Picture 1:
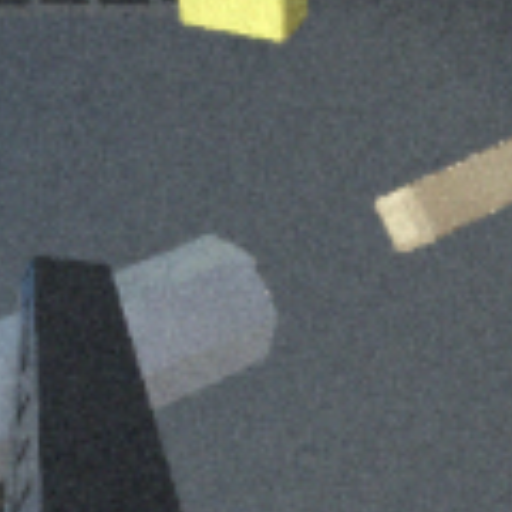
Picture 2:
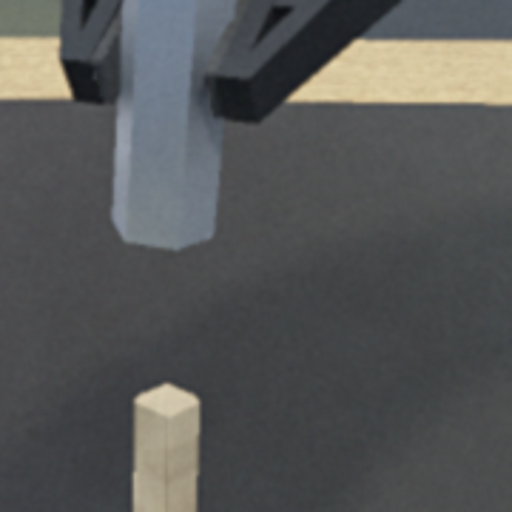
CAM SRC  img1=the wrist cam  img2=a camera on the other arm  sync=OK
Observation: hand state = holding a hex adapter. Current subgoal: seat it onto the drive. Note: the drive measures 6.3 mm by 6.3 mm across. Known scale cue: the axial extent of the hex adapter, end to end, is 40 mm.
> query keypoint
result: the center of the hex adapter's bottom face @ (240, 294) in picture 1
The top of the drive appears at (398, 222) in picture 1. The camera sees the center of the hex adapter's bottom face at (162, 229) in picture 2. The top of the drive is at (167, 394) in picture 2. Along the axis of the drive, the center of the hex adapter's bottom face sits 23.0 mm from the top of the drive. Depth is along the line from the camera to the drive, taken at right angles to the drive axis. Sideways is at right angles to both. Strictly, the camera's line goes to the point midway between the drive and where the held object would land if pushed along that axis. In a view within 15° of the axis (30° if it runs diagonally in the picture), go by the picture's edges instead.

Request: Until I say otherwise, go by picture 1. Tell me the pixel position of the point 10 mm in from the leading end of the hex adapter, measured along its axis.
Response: (155, 331)

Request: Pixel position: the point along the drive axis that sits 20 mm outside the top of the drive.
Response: (257, 288)

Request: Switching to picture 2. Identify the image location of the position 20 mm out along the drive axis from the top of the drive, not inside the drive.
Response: (170, 254)

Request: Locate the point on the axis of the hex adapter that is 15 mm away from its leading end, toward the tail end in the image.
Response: (170, 116)

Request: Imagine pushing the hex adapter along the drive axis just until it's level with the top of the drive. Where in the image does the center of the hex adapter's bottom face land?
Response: (159, 391)

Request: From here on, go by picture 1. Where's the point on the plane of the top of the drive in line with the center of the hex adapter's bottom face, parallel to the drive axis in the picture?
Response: (405, 218)

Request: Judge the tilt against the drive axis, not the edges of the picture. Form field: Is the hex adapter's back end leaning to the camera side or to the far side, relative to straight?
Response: The back end leans 5° to the far side.
